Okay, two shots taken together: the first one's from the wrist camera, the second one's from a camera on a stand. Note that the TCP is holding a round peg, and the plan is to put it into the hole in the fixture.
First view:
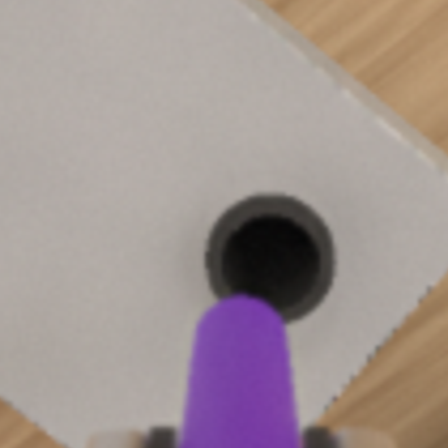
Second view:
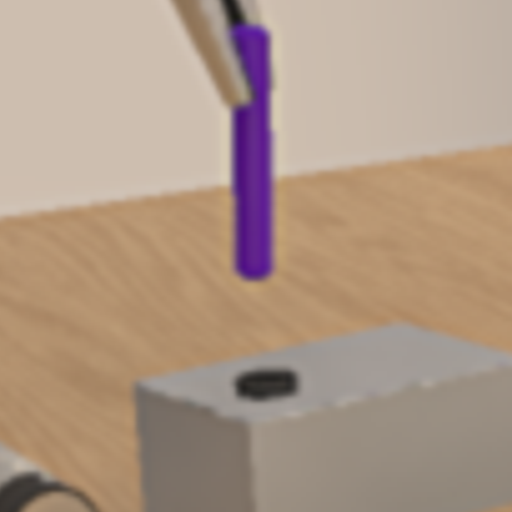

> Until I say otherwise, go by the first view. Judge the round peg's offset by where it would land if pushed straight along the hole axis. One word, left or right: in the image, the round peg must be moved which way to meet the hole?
right
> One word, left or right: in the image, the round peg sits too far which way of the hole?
left
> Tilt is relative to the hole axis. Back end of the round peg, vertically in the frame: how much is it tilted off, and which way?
3°, up
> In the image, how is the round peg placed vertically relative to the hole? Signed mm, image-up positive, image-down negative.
-2 mm
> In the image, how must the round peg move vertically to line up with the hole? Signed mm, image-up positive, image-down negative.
+2 mm
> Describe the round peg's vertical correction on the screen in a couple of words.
Move it up
